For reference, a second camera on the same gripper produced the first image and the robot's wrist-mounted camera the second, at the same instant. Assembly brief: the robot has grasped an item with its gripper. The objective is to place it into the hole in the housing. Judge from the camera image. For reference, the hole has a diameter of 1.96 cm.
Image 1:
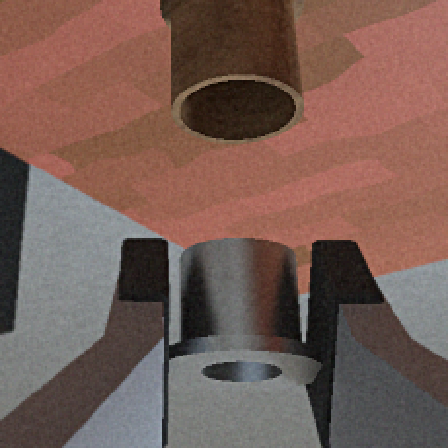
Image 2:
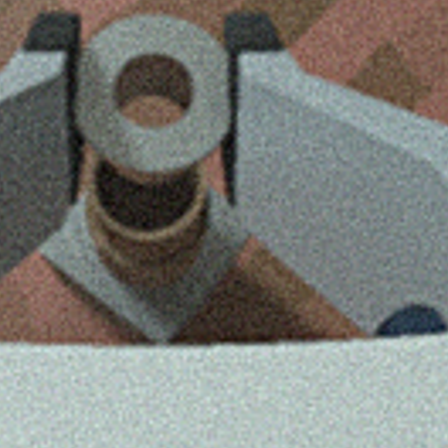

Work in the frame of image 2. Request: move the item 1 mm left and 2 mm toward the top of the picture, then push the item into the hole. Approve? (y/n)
No. That move goes the wrong way. Tilt the item's rear end 2° toward the bottom of the picture, pivoting on its leading end. Shift the item 1 mm left and 2 mm toward the bottom of the picture. Then guide it straight in.
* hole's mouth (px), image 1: (237, 111)
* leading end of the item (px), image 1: (238, 258)
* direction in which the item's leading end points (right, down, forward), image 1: [0.02, -0.83, 0.55]
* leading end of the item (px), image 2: (152, 130)
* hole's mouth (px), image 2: (146, 180)
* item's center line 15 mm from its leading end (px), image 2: (153, 94)
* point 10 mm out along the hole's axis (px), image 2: (146, 166)
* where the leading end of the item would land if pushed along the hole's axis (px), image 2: (152, 170)
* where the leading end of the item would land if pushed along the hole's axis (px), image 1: (230, 116)

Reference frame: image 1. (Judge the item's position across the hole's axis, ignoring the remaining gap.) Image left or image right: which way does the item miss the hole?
Image left
